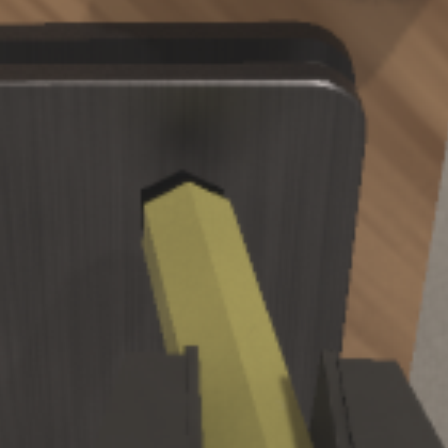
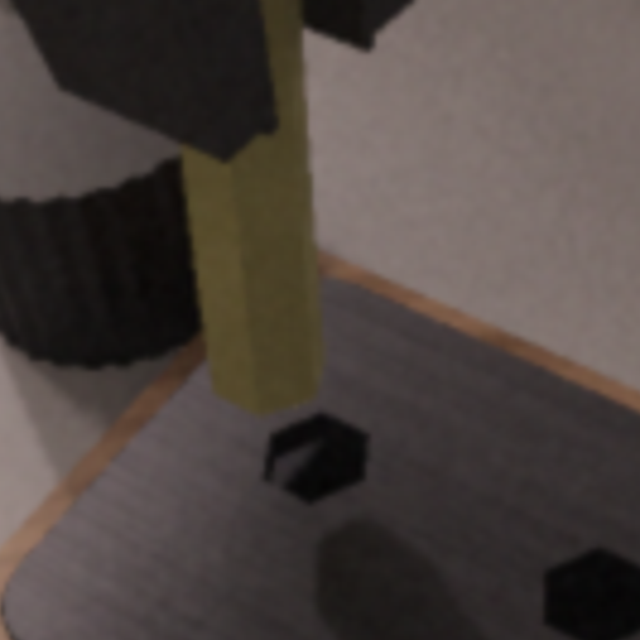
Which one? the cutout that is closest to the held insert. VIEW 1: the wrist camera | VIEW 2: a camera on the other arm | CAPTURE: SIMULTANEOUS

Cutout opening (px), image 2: [316, 456]
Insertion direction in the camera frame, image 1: [0.03, -0.61, 0.79]
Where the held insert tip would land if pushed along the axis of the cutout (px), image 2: [281, 438]
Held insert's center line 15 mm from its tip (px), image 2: [256, 252]
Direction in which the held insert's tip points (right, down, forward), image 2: [-0.04, 0.66, 0.75]
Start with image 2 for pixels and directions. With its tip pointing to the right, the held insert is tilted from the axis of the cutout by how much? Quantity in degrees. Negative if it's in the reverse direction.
-3.7
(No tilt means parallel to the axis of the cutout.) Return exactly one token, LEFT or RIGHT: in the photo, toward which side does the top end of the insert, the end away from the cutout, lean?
RIGHT
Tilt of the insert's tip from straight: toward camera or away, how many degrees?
Toward, 6.9°
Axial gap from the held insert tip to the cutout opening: 8.2 mm
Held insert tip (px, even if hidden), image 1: [185, 220]
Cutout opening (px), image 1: [181, 209]
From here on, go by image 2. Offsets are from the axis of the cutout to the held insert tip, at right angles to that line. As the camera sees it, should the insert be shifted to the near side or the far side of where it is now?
the near side
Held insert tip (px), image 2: [270, 382]
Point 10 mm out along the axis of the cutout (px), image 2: [304, 388]
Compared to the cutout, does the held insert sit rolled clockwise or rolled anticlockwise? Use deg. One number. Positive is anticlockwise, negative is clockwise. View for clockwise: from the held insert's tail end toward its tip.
-2.1
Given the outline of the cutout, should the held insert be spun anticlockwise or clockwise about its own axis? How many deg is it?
Anticlockwise, 2.1°
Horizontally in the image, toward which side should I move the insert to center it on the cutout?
The right.
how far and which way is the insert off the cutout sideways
2.9 mm left
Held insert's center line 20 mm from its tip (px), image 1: [215, 329]
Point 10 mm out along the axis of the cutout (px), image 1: [183, 260]
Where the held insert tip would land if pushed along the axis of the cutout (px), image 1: [183, 179]
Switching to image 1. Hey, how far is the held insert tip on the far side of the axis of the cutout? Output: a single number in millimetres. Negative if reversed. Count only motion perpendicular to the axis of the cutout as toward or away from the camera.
-4.3
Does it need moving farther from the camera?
Yes.
